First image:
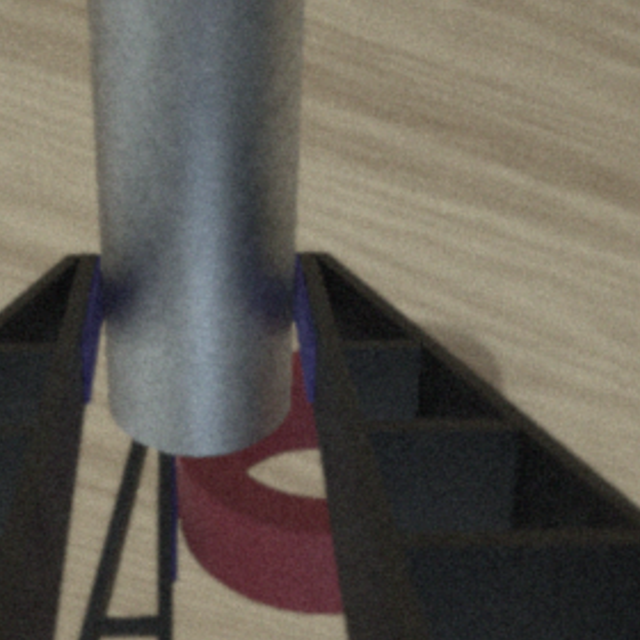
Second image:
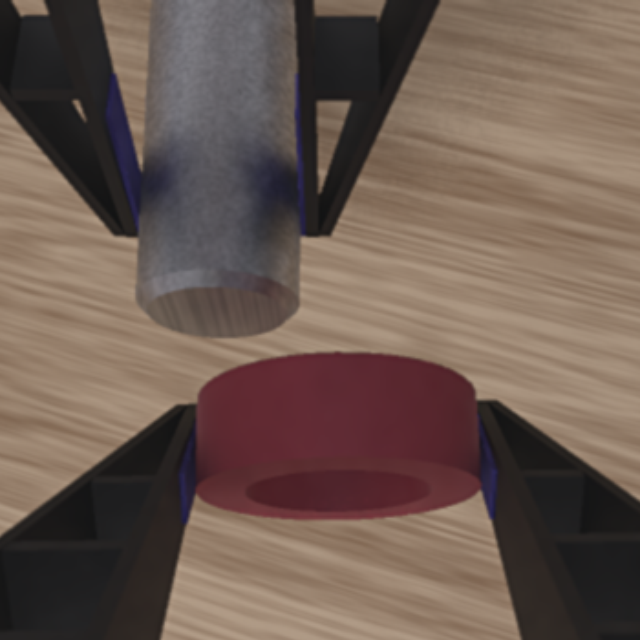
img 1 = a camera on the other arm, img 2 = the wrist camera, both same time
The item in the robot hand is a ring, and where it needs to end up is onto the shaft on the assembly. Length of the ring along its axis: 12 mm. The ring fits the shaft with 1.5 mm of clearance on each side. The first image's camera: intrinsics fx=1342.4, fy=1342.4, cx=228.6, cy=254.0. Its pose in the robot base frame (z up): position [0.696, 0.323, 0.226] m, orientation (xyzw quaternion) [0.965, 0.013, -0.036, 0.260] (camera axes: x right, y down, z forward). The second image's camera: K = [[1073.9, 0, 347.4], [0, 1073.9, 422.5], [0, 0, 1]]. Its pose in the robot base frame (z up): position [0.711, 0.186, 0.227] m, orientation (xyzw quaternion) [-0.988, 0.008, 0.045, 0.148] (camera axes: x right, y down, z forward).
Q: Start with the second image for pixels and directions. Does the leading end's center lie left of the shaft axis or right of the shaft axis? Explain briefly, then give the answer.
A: Leading end at [336, 398], shaft at [217, 314]
Gap along the axis ≈ 8.7 mm
Pushed straight on, it lands at [336, 332]
Its miss has a component of 119.1 px right
Scale that way ≈ 8.22 px/mm
Offset = 119.1 / 8.22 = 14.5 mm
So: Right

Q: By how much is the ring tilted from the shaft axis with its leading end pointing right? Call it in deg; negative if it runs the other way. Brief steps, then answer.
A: Leading end at [336, 398]
10 mm back along its center line: [338, 478]
If it were straight, that would be at [337, 478]
The difference has a component of 1.3 px right
At about 8.32 px/mm, that's 1.3 / 8.32 = 0.2 mm
Its rear end leans asin(0.2 / 10) = 1° that way, so its leading end points left
So: -1

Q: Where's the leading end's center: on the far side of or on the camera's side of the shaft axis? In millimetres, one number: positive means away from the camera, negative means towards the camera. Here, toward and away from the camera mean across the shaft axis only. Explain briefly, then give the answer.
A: The second image: leading end at [336, 398], shaft at [217, 314]
The first image: leading end at [322, 432], shaft at [199, 407]
Let g be the gap along the axis, d the offset away from the second image's camera, and s the offset to the right in the second image
s ≈ 14.5 mm
In the second image it looks 9.7 mm out along the axis: 0.93 g + 0.36 d - 0.02 s = 9.7
In the first image it looks 3.0 mm out along the axis: 0.79 g - 0.61 d - 0.04 s = 3.0
Solving: g = 8.7 mm, d = 5.4 mm
So: 5.4

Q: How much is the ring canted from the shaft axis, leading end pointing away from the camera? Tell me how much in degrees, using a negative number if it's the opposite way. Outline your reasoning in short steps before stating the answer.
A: Leading end at [336, 398]
10 mm back along its center line: [338, 478]
If it were straight, that would be at [337, 478]
The difference has a component of 0.3 px towards the camera
At about 1.91 px/mm, that's 0.3 / 1.91 = 0.2 mm
Its rear end leans asin(0.2 / 10) = 1° that way, so its leading end points away from the camera
So: 1
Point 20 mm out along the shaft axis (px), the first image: [200, 544]
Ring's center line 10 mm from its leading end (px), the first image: [320, 498]
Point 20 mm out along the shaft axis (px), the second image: [212, 478]
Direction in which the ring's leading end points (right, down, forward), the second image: [-0.02, -0.96, 0.28]
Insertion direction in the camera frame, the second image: [0.00, -0.96, 0.27]
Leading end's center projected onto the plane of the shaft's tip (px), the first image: [325, 371]
